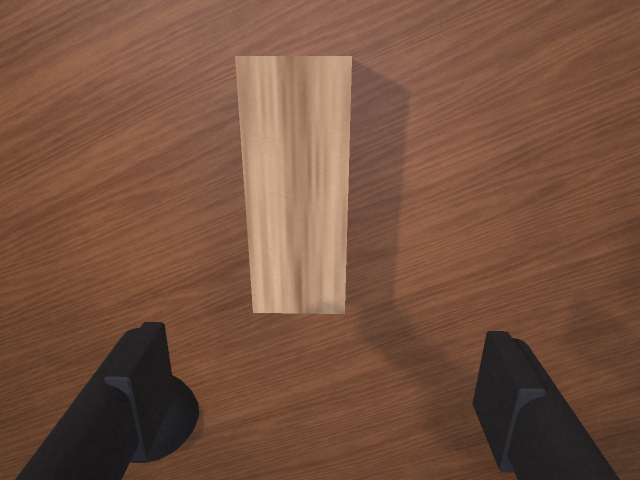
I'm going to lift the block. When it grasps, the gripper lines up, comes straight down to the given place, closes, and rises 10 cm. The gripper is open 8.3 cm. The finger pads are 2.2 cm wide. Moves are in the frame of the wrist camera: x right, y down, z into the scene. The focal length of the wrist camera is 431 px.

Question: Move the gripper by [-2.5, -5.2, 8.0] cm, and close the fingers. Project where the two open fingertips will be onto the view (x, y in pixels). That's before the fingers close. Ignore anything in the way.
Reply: [175, 197] and [357, 201]

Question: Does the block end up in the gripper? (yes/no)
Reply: yes

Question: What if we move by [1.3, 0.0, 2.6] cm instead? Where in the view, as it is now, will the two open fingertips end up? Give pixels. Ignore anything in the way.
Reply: [236, 338] and [489, 345]

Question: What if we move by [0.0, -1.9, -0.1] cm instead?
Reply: [169, 292] and [480, 300]

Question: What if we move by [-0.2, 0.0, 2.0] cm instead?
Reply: [187, 342] and [450, 349]

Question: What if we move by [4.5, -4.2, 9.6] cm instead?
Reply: [329, 221] and [498, 225]
